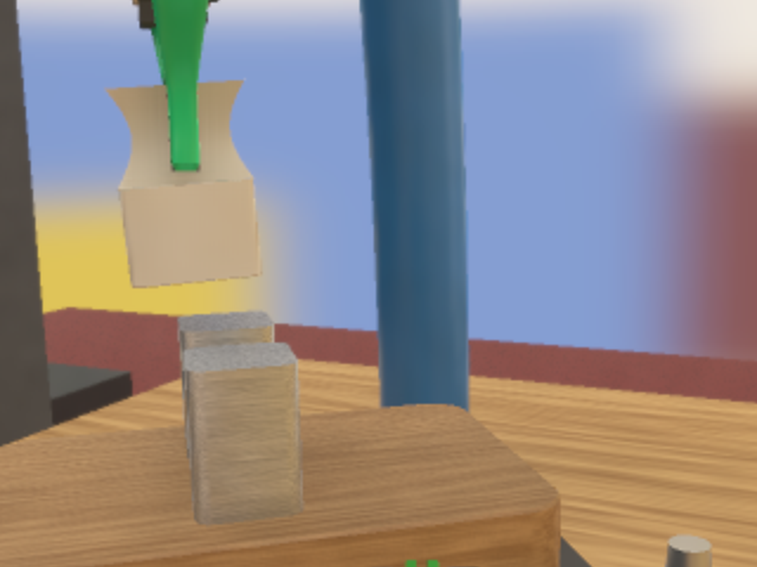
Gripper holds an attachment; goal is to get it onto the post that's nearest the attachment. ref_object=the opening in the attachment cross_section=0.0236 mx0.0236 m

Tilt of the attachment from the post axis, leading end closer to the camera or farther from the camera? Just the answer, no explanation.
farther
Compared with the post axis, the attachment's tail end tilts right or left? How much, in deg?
3 deg left
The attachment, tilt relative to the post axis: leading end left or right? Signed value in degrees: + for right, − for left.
3
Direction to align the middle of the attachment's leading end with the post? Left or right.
right
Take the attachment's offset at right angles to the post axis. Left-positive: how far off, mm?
6 mm
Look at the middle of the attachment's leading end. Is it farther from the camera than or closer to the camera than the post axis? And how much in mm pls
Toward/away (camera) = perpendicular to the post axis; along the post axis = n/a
Hard to tell from this view: somewhere between 5 mm closer and 9 mm farther. A closer look or another angle would help.
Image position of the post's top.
(224,320)
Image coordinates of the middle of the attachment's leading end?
(196,270)
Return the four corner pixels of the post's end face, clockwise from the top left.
(177,315), (265,310), (275,326), (179,333)
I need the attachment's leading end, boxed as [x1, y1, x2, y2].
[130, 254, 263, 289]
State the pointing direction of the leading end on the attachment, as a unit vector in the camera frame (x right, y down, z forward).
[0.06, 0.97, 0.23]
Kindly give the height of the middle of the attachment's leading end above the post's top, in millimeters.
13
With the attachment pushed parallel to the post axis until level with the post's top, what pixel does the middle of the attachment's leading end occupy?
(199,322)
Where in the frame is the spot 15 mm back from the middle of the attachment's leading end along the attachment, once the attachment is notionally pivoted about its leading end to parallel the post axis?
(193,211)
